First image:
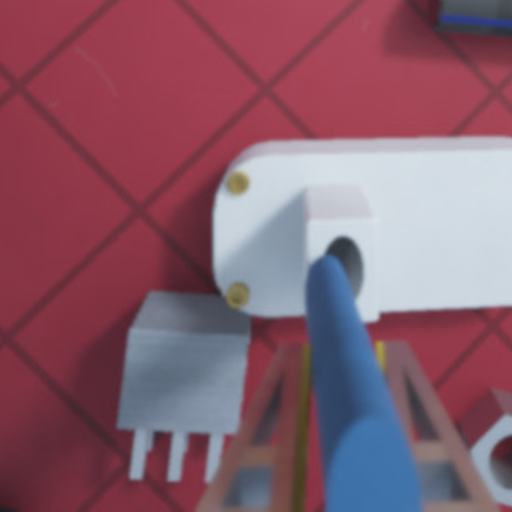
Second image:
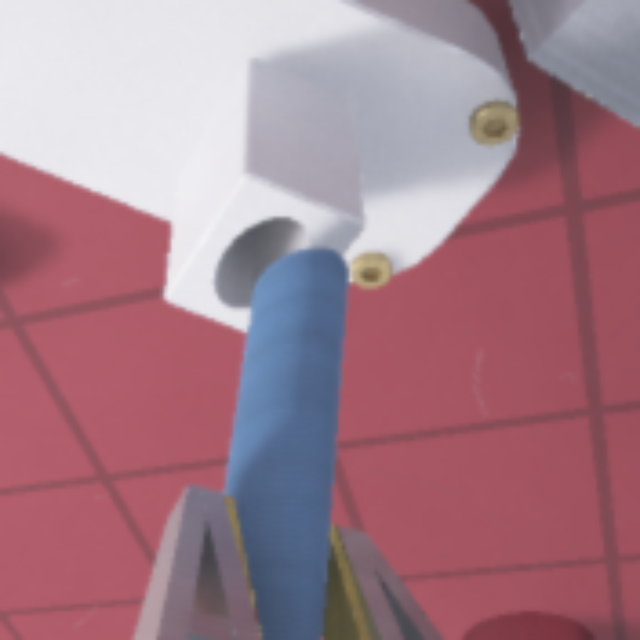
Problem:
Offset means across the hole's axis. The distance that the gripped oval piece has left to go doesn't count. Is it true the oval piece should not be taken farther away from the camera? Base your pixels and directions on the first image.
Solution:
Yes

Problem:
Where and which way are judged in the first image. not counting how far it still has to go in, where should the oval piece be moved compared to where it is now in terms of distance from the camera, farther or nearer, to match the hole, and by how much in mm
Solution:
nearer, 1.5 mm

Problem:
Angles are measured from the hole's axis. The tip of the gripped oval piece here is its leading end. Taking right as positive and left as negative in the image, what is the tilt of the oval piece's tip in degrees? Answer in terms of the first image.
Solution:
-2°

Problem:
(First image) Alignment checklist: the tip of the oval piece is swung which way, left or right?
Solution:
left

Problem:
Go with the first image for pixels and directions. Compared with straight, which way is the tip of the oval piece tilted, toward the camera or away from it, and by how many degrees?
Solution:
Away from the camera, 9°

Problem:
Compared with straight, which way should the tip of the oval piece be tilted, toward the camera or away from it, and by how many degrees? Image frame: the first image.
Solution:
Toward the camera, 9°

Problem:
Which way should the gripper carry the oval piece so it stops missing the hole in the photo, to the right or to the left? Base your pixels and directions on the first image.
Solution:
It should carry it to the right.

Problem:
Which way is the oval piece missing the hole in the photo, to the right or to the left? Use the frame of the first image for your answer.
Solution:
It's missing it to the left.

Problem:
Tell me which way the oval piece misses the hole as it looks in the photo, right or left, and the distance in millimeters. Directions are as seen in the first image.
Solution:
Left, 3.5 millimeters
